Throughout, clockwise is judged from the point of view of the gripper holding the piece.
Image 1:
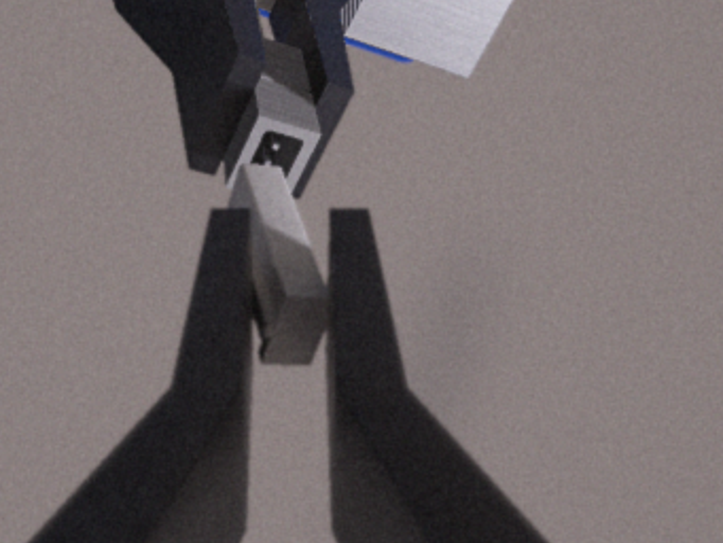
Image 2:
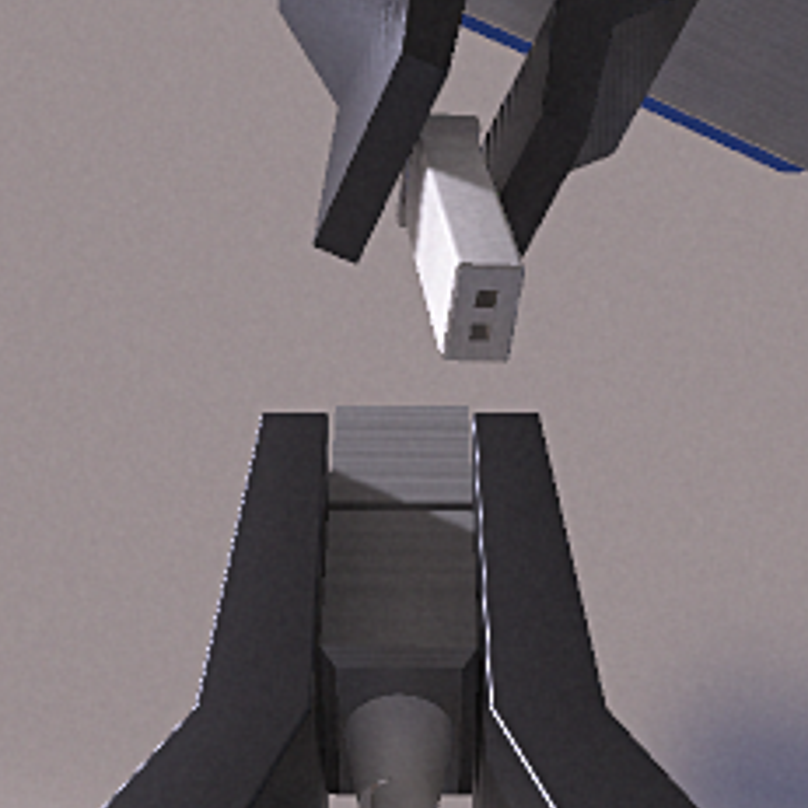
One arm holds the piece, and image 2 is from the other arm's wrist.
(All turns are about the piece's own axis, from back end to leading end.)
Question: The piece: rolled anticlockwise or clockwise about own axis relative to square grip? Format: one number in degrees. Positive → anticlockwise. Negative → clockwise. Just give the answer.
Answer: -16
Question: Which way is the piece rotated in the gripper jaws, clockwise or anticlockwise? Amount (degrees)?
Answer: 16° clockwise
